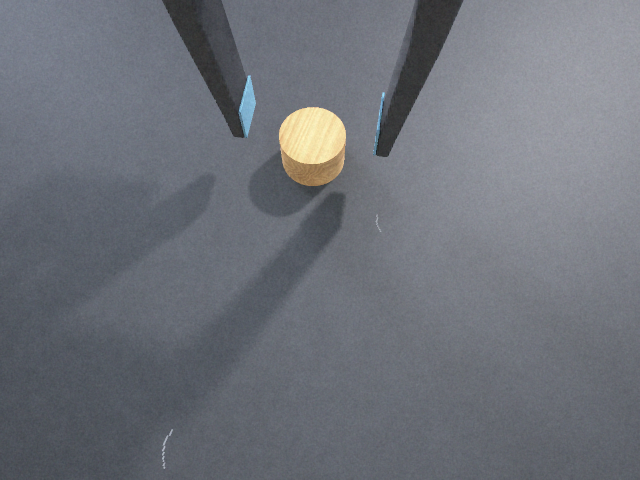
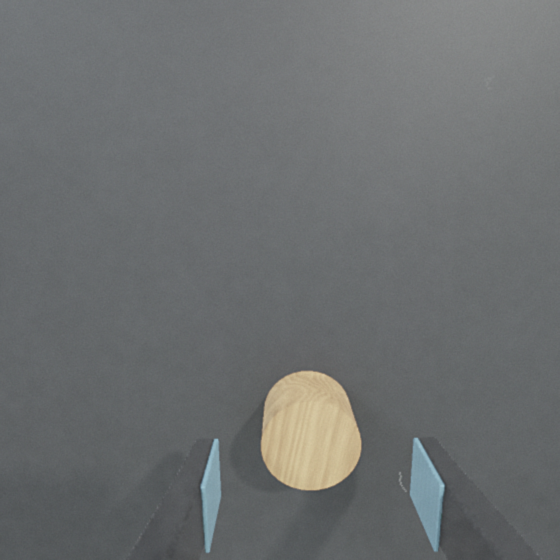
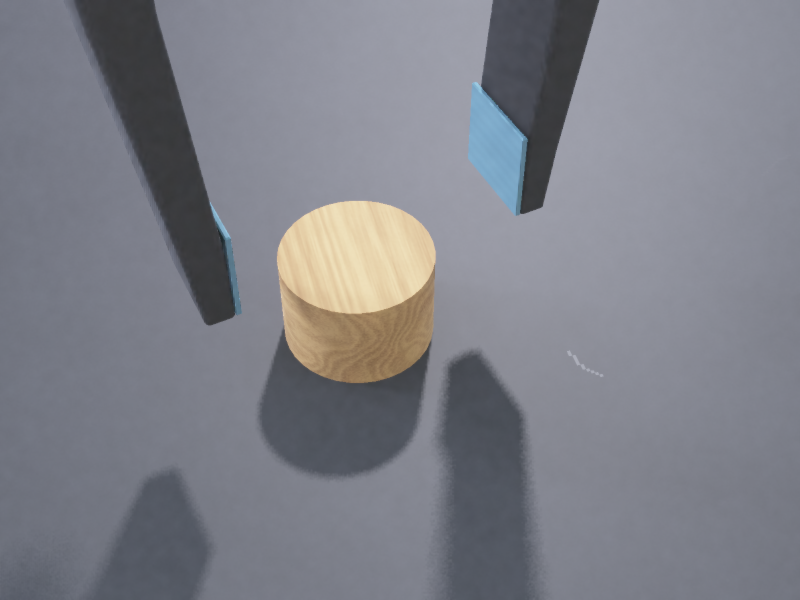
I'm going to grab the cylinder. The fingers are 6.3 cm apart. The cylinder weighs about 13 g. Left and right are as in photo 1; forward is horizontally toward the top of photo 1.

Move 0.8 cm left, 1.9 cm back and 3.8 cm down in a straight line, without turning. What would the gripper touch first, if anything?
The table
